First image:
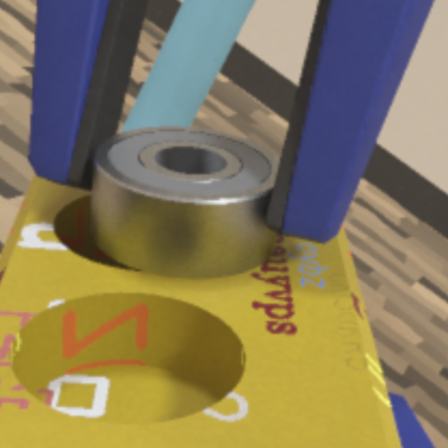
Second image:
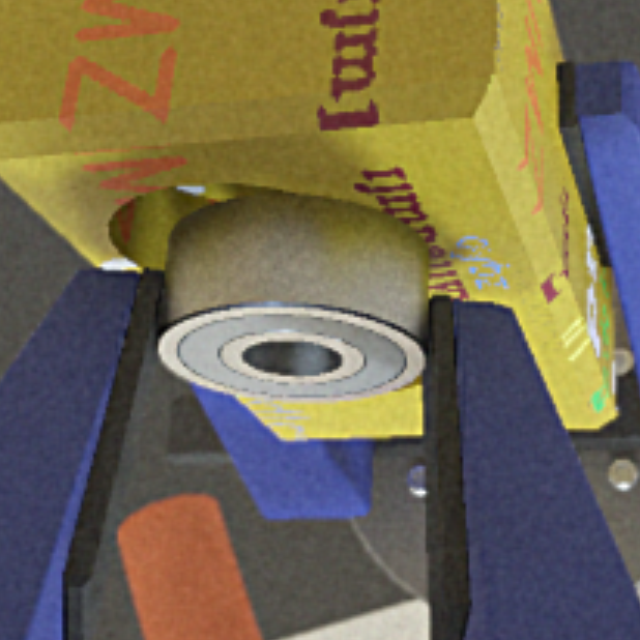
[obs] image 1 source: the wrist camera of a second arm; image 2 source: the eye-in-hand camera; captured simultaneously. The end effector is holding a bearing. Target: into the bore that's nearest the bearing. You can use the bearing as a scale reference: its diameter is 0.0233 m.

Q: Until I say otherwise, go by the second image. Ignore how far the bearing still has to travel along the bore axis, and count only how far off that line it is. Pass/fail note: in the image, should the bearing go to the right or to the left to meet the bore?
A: To the left
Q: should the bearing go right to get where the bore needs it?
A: no
